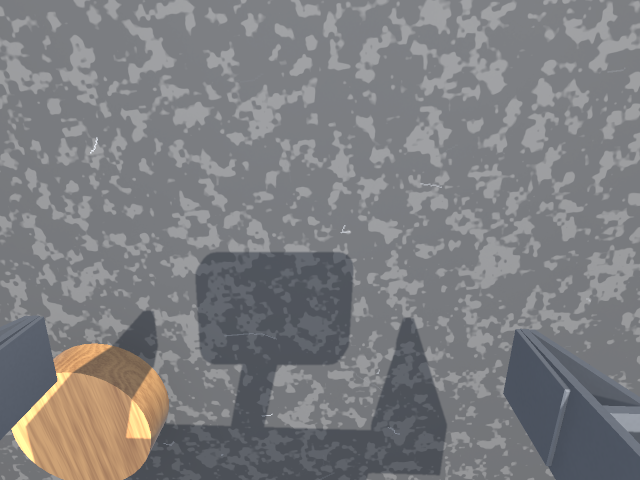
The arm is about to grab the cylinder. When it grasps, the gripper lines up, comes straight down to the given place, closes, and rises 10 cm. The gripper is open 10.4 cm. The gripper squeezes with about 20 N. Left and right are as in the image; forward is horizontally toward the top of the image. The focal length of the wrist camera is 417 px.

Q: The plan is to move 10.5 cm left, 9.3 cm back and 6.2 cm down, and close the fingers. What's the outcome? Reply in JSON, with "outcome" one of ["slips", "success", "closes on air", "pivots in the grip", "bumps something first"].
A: {"outcome": "success"}

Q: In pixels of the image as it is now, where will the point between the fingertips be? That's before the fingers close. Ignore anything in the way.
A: [65, 450]

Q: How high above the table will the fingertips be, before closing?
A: 1.7 cm

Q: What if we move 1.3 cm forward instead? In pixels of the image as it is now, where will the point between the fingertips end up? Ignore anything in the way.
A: [276, 302]

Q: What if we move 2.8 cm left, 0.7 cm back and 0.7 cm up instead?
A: [149, 400]

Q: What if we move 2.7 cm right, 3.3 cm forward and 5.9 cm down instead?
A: [375, 168]

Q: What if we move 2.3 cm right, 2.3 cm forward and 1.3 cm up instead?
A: [393, 288]

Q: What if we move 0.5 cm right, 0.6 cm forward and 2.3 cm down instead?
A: [304, 289]

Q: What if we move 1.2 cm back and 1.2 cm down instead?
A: [285, 367]

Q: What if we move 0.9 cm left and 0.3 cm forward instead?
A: [236, 344]

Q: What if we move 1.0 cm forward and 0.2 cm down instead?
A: [278, 313]
